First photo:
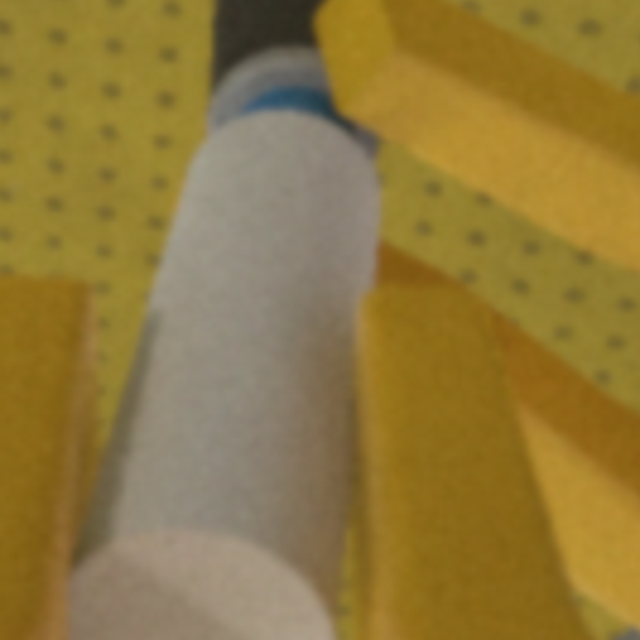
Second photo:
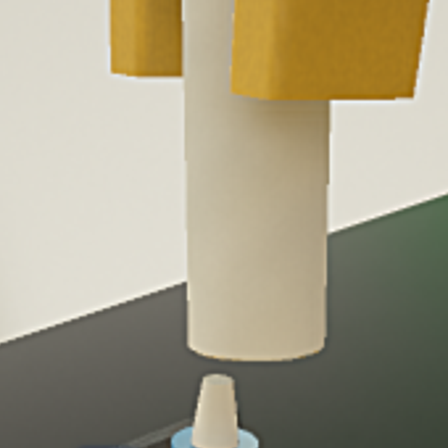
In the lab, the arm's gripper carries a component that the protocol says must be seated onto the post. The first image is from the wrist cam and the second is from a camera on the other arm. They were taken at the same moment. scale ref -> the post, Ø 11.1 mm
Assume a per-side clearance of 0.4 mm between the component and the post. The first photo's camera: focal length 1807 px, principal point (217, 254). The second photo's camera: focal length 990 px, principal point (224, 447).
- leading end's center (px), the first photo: (283, 196)
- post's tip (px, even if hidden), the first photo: (297, 245)
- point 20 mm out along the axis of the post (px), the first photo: (303, 386)
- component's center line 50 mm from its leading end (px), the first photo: (197, 623)
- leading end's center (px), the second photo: (256, 346)
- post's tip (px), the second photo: (217, 379)
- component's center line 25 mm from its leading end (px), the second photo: (257, 115)
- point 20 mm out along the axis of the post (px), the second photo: (226, 196)
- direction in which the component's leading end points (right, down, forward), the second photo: [0.01, 0.95, 0.32]
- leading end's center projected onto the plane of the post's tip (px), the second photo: (255, 367)
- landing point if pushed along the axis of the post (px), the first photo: (282, 180)
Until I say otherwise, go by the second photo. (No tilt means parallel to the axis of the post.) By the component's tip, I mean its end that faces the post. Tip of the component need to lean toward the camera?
No
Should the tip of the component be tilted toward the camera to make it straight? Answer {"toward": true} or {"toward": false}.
{"toward": false}
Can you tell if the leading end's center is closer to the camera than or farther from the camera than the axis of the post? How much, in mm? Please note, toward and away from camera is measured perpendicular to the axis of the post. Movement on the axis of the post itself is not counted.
farther, 4.6 mm
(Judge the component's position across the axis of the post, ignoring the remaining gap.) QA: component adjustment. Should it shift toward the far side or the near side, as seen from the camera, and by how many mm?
Near side, 4.6 mm
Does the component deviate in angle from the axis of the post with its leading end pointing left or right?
right
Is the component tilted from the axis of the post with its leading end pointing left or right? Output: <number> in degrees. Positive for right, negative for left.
+3
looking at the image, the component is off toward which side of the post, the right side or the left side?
the right side
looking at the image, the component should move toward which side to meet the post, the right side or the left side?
the left side
